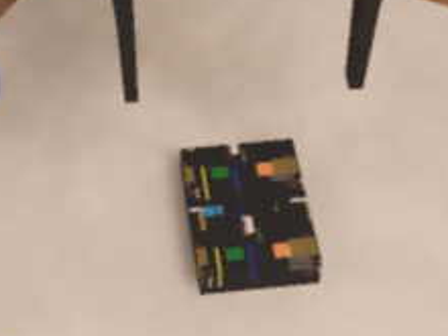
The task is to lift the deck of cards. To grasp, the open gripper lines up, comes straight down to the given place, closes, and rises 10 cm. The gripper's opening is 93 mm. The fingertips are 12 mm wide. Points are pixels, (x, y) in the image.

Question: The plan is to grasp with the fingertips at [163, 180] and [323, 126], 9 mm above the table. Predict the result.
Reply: It slips out as the fingers close.
